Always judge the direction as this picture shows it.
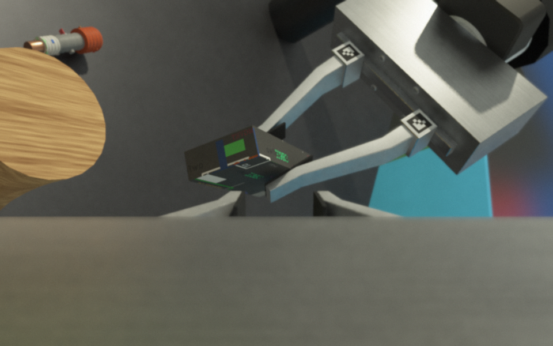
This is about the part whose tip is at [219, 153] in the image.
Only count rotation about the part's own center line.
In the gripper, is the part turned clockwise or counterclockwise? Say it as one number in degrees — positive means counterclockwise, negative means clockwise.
-26
